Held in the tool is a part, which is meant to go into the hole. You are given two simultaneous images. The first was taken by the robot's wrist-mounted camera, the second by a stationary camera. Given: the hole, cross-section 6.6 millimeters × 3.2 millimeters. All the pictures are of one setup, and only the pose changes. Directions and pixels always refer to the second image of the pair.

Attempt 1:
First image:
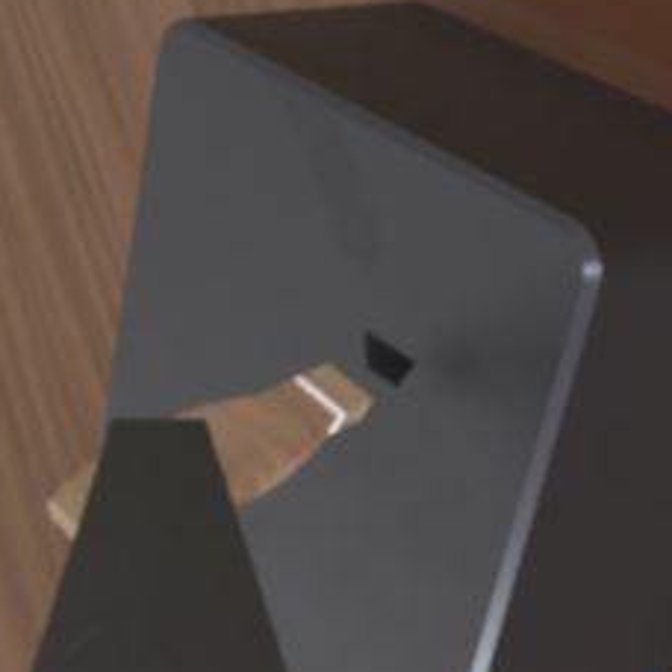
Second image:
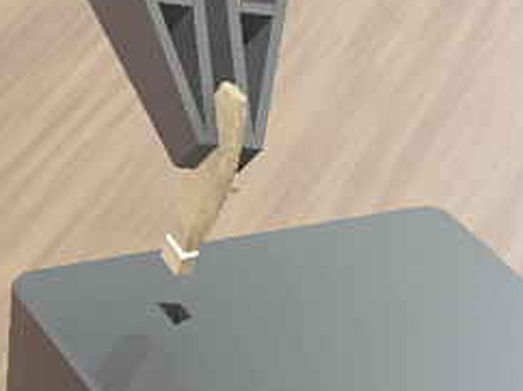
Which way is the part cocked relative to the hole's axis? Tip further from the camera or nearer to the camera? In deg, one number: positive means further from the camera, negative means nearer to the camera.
-5
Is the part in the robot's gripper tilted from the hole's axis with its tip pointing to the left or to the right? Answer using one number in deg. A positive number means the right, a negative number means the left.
-12
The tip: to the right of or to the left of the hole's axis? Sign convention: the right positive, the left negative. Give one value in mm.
-0.4
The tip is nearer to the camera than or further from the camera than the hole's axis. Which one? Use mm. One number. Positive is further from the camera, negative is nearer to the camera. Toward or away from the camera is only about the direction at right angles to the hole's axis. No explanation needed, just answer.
+2.3

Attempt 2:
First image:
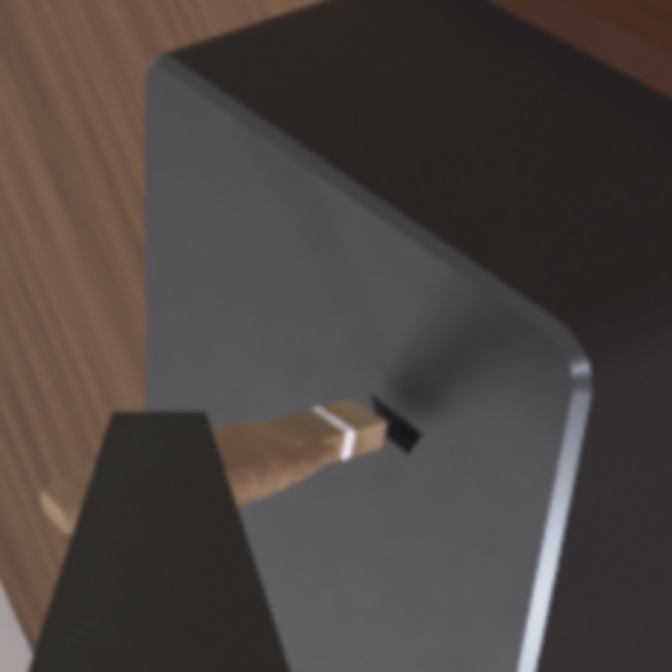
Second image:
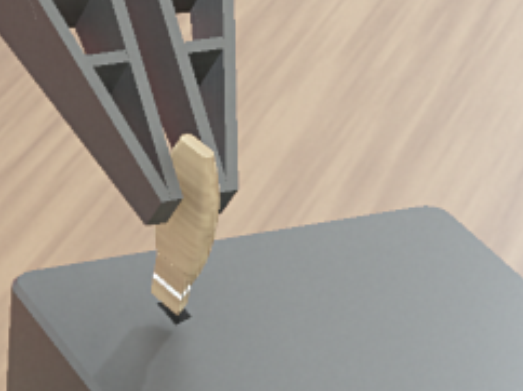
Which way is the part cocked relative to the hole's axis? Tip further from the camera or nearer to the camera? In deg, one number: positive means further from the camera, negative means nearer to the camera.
+10
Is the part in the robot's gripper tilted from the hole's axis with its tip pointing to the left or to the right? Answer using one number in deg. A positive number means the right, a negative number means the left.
-3
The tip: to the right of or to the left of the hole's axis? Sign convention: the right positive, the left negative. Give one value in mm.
-0.8
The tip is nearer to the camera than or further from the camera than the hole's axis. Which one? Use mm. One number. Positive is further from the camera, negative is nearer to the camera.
-1.0

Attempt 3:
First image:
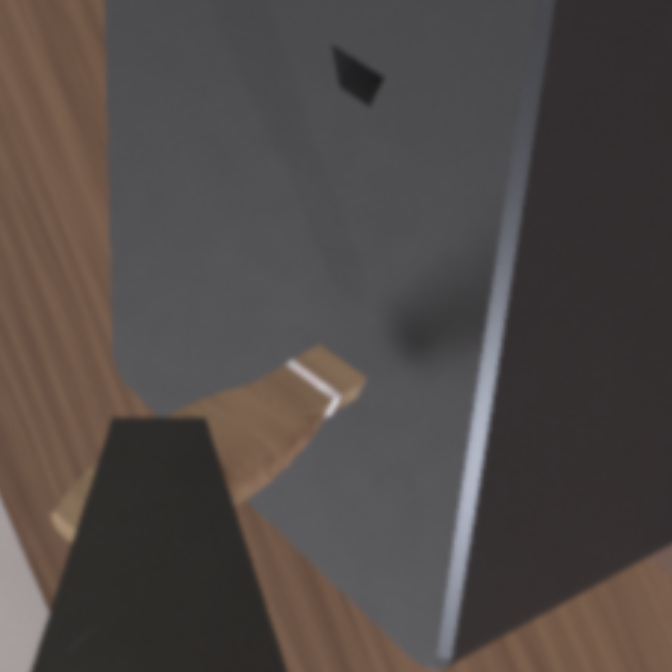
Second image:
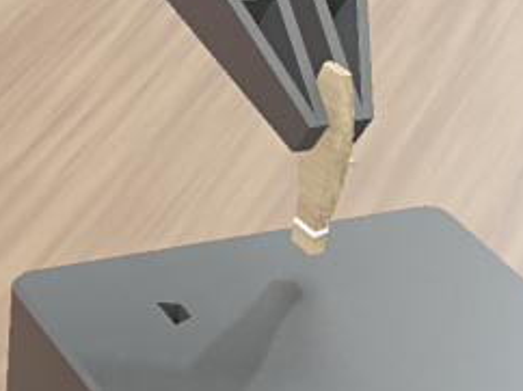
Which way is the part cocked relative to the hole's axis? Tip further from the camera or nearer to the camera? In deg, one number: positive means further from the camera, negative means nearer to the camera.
-6
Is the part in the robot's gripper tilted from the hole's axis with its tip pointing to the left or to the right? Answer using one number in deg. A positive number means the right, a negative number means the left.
-2
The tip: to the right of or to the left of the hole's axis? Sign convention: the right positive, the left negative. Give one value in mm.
+18.0
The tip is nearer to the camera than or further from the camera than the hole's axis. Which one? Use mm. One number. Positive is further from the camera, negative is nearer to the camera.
+16.5

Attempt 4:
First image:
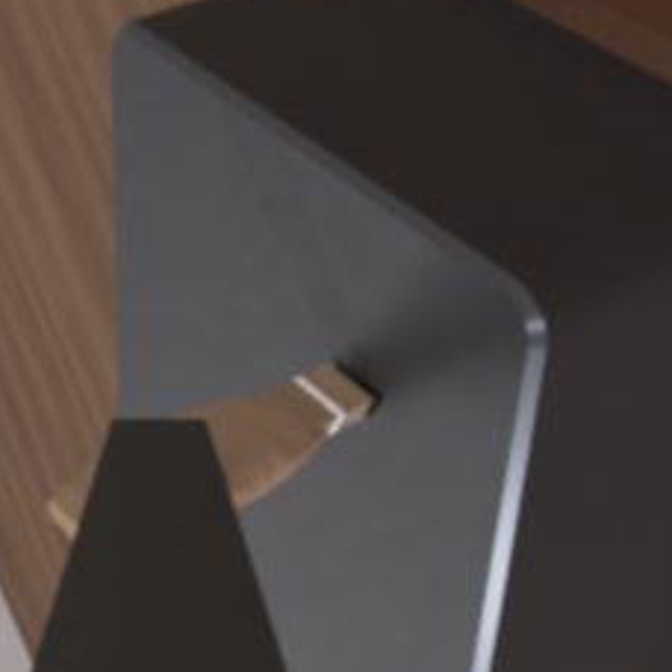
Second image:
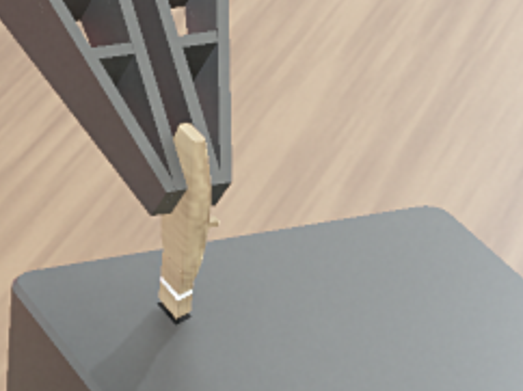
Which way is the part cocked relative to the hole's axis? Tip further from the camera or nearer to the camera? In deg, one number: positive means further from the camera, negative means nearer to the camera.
0
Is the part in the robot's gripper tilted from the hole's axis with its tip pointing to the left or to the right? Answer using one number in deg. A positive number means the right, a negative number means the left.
0
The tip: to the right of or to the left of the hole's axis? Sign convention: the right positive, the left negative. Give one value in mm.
0.0
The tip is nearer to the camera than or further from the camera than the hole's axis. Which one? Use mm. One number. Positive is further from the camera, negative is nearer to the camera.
0.0

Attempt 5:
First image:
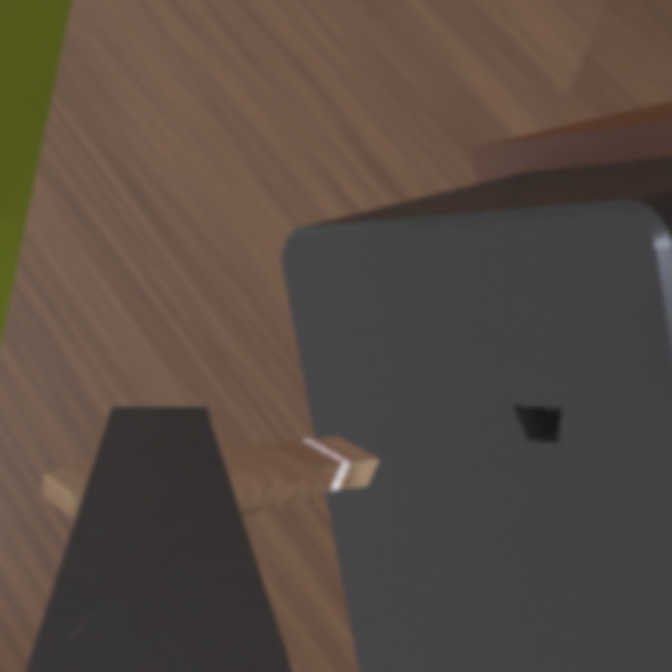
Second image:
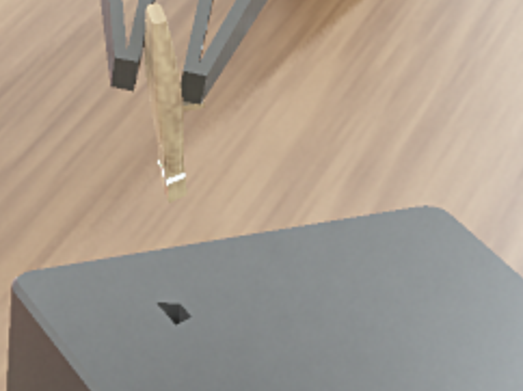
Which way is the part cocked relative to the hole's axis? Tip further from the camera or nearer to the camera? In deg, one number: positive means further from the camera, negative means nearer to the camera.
+5
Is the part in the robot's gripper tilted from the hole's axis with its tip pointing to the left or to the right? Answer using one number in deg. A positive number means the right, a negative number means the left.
+9
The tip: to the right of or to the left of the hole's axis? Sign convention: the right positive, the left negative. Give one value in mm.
-1.6
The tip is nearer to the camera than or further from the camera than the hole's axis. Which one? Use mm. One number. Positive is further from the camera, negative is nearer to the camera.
-0.9

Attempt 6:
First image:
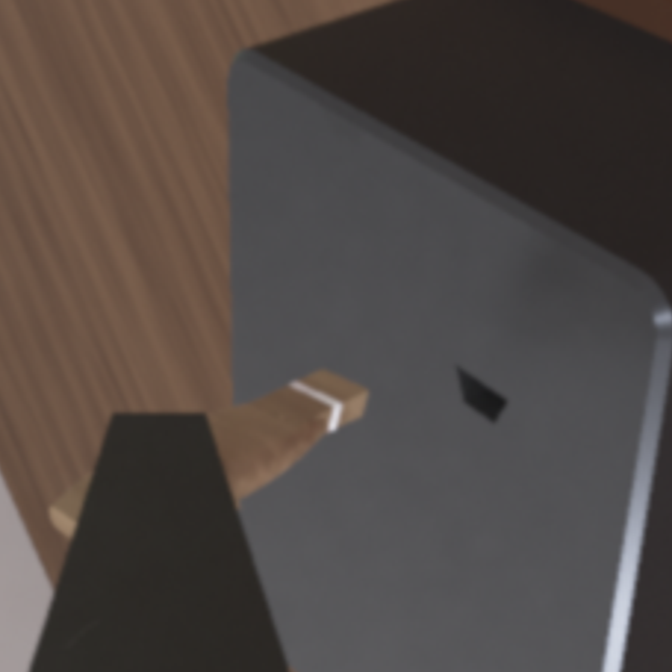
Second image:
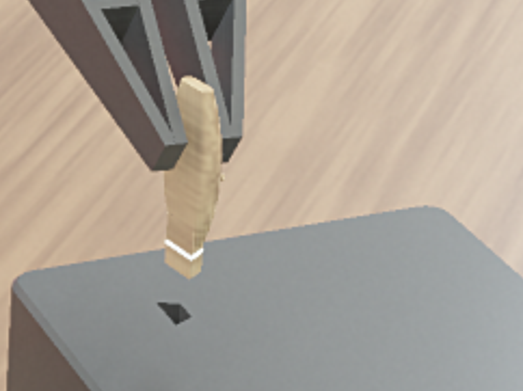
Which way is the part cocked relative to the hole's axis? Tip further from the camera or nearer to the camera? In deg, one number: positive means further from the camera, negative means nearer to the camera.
-2
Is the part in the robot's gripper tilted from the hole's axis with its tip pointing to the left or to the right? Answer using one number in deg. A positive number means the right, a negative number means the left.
+1
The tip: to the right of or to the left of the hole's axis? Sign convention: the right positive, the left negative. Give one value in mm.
+0.8
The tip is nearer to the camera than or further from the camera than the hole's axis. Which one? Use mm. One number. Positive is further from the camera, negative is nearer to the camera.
-5.4
